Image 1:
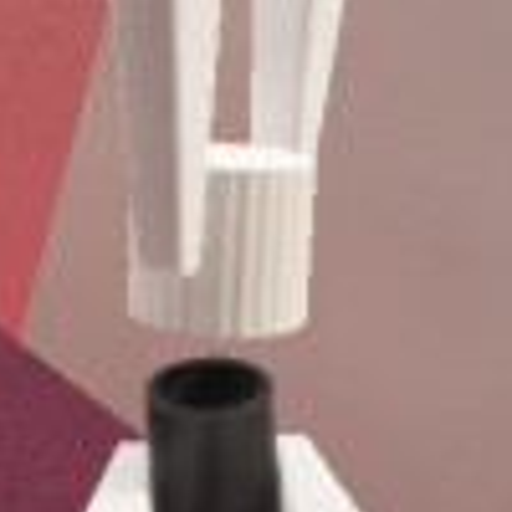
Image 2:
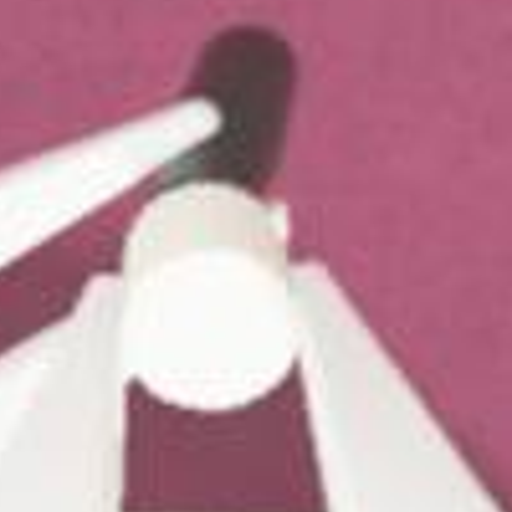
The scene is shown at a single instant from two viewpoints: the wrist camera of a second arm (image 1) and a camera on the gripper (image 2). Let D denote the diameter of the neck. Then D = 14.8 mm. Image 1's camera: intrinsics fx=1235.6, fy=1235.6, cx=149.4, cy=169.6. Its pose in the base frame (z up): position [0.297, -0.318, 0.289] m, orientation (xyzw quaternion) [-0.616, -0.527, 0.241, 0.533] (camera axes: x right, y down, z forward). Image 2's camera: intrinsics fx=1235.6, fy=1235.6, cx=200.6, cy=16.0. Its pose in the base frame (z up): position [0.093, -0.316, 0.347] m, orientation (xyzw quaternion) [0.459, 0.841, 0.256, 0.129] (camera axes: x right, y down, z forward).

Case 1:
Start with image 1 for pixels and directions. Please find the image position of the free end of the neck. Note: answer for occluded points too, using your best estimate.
[209, 383]
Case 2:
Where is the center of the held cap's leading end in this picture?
[216, 312]
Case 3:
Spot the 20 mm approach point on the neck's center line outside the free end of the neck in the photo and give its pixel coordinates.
[200, 218]
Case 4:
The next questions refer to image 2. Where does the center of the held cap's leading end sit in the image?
[205, 255]
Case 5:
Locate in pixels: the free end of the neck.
[196, 227]
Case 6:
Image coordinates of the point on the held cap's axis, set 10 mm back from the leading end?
[208, 295]
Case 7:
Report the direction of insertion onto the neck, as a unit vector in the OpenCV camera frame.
[0.15, -0.28, 0.95]
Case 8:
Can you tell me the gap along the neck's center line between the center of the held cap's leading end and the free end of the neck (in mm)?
7.9
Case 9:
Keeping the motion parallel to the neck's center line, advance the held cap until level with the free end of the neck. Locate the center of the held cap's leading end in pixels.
[213, 228]
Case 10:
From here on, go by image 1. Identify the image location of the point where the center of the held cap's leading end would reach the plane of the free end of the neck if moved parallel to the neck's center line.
[219, 375]
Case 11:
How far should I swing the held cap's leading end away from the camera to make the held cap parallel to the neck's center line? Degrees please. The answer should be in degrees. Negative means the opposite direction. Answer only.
+8.5
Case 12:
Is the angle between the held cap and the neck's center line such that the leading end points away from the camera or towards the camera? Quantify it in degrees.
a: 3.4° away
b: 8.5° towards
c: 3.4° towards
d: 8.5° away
b
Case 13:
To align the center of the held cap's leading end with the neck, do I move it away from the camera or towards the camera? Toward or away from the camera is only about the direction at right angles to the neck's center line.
towards
